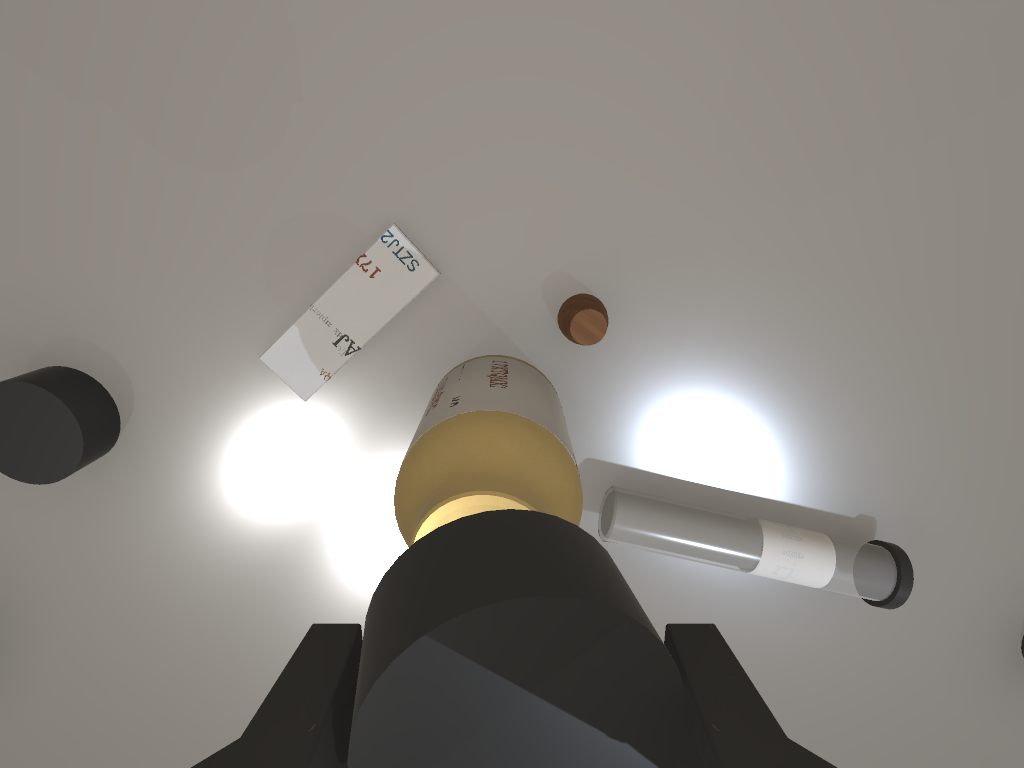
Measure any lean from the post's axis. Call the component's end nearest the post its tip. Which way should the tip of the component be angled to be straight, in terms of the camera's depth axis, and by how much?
Toward the camera, 2°
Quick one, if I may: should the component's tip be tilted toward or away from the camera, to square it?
Toward
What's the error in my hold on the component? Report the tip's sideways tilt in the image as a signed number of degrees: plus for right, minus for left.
-9°
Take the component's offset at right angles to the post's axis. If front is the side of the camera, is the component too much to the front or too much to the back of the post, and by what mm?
Too much to the front, 19.3 mm.
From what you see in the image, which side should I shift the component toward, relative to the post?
The left
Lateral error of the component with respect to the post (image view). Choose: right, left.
Right
